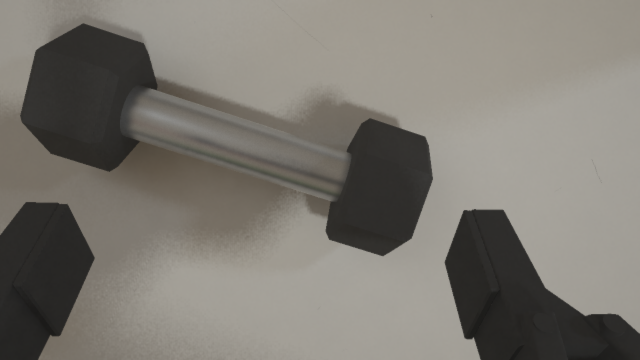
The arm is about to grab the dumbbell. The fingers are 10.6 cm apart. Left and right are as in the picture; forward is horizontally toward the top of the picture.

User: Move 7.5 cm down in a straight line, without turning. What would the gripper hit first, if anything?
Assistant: The dumbbell
